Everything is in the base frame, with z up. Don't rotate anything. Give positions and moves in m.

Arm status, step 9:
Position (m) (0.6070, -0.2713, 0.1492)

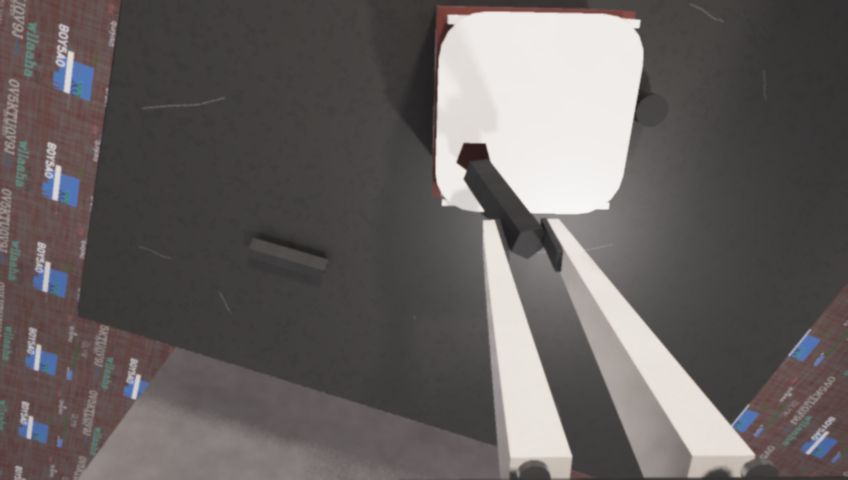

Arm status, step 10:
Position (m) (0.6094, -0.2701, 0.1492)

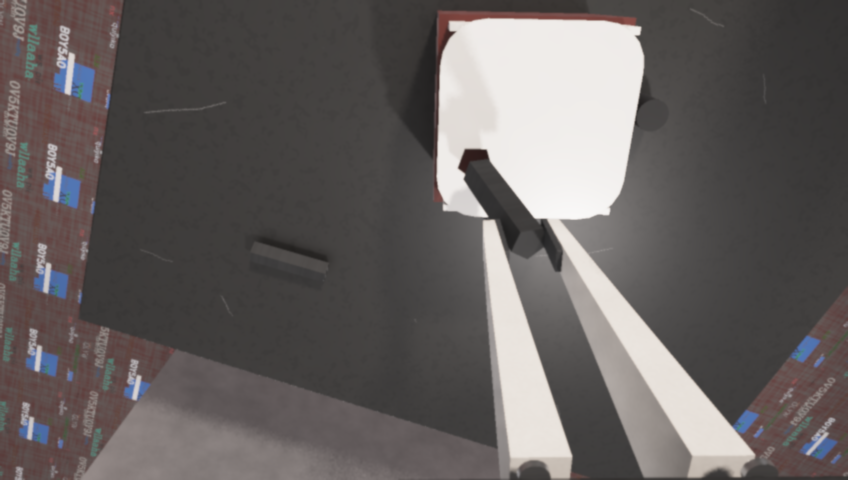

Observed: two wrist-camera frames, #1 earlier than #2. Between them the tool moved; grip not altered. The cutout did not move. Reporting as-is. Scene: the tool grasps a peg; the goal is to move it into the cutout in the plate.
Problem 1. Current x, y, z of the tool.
(0.6094, -0.2701, 0.1492)
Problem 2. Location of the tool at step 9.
(0.6070, -0.2713, 0.1492)
